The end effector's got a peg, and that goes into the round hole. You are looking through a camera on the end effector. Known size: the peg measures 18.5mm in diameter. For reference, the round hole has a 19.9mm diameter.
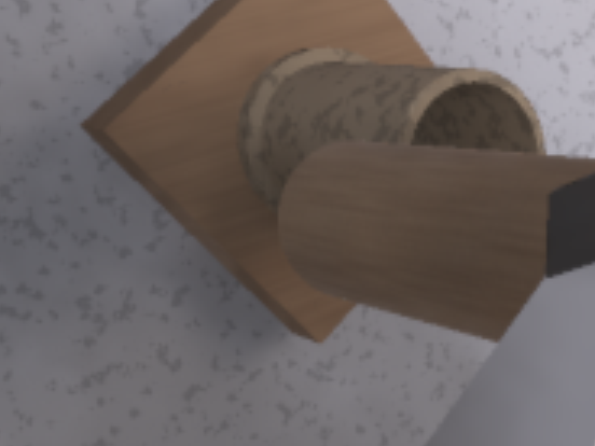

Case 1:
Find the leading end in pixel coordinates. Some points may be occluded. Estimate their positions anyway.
[354, 220]
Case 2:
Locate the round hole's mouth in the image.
[476, 160]
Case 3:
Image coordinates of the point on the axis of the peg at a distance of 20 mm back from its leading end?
[445, 236]
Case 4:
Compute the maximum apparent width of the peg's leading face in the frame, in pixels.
158
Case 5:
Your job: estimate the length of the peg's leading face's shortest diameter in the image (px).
145
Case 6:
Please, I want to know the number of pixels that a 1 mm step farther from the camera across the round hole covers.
6.5
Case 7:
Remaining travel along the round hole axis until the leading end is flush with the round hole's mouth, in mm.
2.8 mm
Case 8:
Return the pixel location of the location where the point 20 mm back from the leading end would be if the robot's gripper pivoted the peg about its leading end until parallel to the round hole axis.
[450, 242]
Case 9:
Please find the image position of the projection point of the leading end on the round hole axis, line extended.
[489, 162]
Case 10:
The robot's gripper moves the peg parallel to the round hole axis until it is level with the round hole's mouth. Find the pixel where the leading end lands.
[342, 218]
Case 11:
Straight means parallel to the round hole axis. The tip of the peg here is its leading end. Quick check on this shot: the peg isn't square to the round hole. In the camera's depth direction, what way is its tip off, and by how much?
Away from the camera, 2°
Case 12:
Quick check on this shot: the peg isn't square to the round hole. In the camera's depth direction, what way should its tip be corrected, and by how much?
Toward the camera, 2°
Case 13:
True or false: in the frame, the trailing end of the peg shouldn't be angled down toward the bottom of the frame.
False
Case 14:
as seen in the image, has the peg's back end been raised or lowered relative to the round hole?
it's been raised.
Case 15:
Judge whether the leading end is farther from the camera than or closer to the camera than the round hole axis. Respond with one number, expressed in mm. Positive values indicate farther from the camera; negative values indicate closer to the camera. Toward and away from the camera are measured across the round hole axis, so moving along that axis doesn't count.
-17.6
